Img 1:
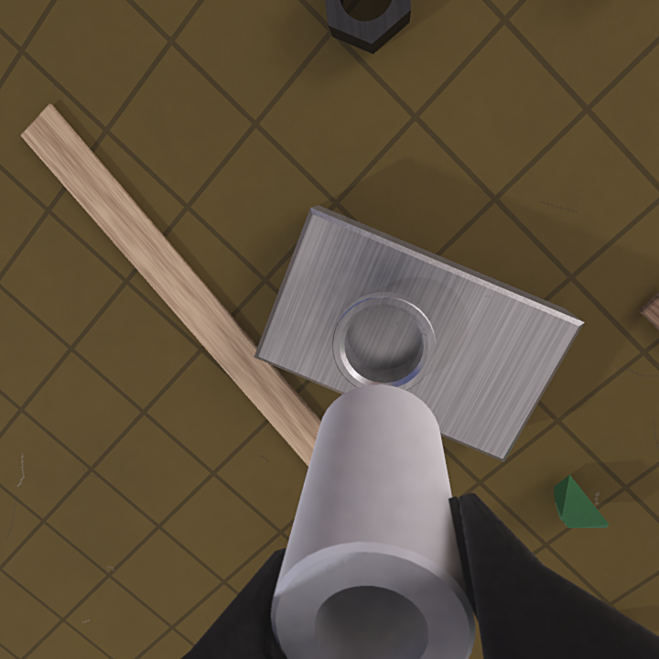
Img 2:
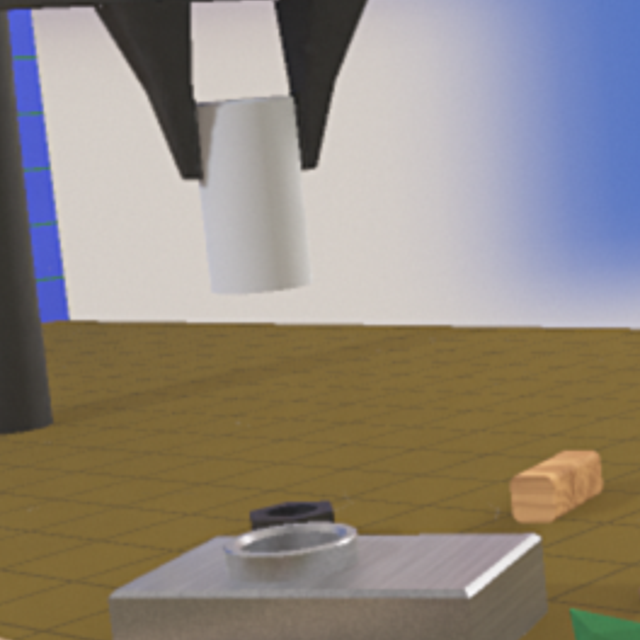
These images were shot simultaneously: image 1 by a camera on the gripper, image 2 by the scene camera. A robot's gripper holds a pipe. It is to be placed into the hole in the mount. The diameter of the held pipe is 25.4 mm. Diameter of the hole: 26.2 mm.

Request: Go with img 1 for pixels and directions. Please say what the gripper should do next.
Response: Swing the pipe's rear end 2 degrees towards the camera, pivoting on its tip. Then slide it straight in.
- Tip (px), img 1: (378, 440)
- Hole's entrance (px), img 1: (383, 347)
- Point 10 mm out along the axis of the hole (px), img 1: (383, 356)
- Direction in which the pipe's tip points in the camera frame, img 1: [0.11, -0.30, 0.95]
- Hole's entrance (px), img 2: (290, 538)
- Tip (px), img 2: (262, 286)
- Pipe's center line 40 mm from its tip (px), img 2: (244, 127)
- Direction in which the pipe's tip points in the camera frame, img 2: [0.07, 0.98, 0.19]
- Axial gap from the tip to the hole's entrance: 65.5 mm
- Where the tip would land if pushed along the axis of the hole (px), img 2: (289, 538)
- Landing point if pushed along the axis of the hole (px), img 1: (382, 347)
